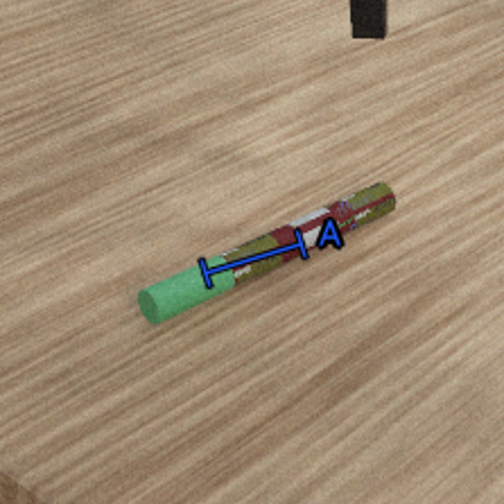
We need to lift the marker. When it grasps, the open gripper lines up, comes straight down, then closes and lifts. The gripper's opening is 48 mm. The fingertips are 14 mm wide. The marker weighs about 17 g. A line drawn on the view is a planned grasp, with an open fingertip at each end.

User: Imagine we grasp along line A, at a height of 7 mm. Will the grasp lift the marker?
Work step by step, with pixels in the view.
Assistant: Open fingertips: (205, 273) and (301, 244)
Way in: a finger hits the marker at (201, 267).
Answer: No
